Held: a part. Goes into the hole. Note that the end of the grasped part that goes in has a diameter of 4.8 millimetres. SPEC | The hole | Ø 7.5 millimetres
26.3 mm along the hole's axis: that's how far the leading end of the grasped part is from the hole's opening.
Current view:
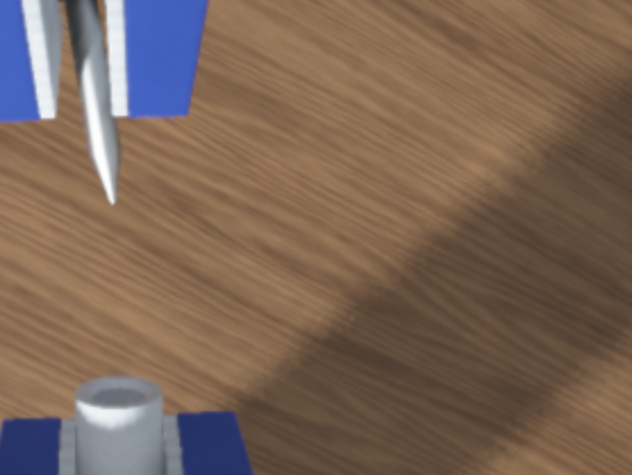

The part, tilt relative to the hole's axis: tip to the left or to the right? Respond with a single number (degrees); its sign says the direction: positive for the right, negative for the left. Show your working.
Tip at (113, 202)
20 mm back along its center line: (91, 66)
If it were straight, that would be at (109, 64)
The difference has a component of 17.9 px to the left
At about 6.89 px/mm, that's 17.9 / 6.89 = 2.6 mm
Its rear end leans asin(2.6 / 20) = 7° that way, so its tip points to the right
=> +7
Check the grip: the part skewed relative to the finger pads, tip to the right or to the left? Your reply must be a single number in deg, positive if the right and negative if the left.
+7
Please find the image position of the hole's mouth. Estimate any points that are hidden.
(118, 391)
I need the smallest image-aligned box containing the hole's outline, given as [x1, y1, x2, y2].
[91, 381, 144, 402]
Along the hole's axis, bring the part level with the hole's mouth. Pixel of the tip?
(118, 387)
